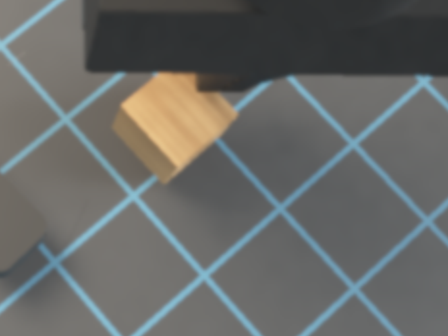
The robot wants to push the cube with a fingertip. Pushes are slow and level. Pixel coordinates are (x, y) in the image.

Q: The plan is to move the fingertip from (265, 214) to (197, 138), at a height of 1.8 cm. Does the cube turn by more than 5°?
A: No
